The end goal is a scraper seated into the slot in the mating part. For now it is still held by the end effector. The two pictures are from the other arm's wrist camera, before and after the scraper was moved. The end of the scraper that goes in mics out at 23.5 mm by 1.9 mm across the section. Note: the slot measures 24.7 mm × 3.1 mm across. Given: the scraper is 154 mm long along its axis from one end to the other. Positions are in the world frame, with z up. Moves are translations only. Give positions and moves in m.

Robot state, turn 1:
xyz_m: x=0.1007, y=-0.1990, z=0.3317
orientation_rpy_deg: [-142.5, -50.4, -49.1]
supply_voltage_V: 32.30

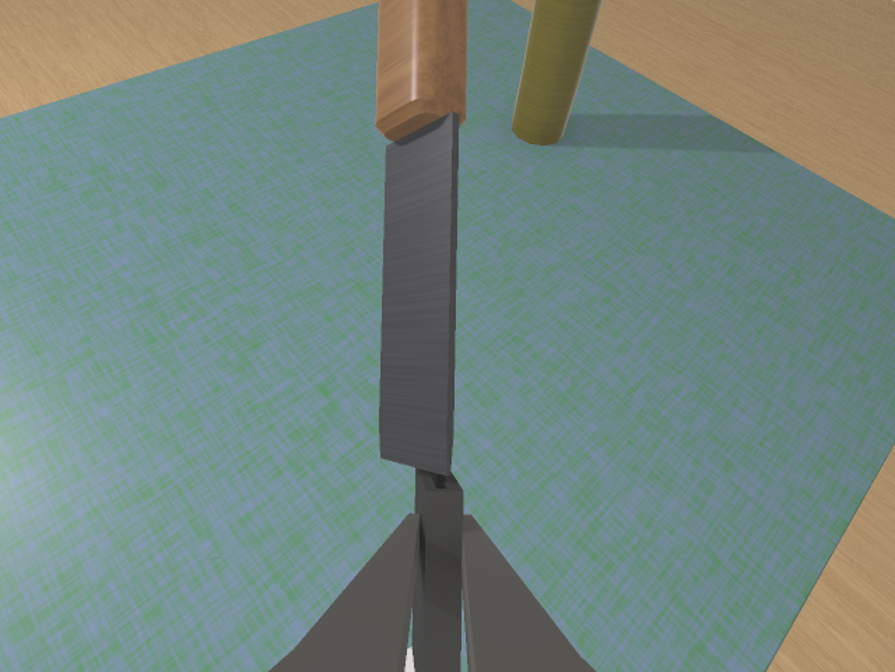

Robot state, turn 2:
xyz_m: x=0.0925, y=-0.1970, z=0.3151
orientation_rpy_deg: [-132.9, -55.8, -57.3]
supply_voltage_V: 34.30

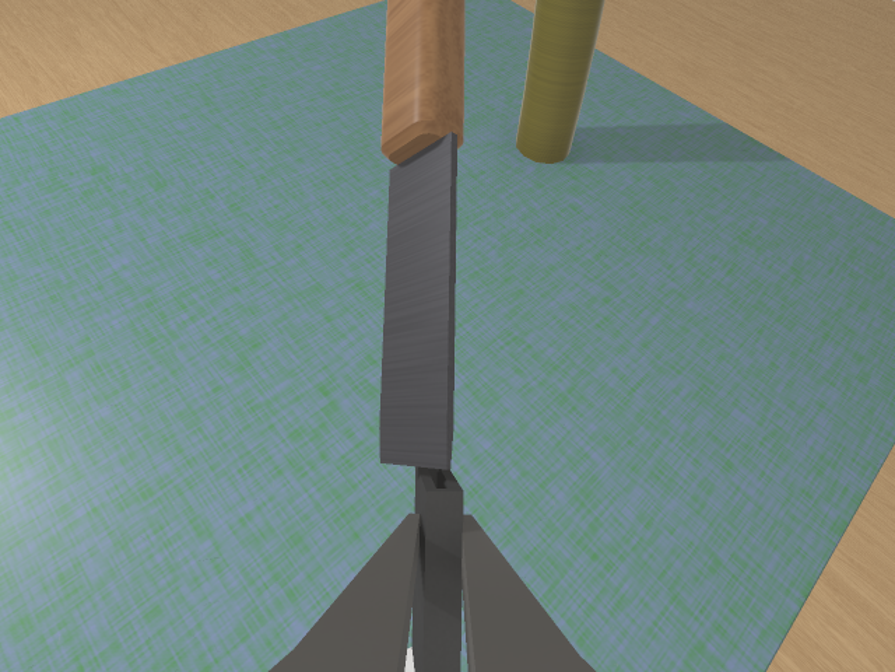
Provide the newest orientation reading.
[-132.9, -55.8, -57.3]

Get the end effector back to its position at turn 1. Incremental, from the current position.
x=0.0082, y=-0.0020, z=0.0166

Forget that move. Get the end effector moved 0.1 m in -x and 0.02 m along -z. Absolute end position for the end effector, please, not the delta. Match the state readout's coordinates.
x=-0.0075, y=-0.1970, z=0.2951
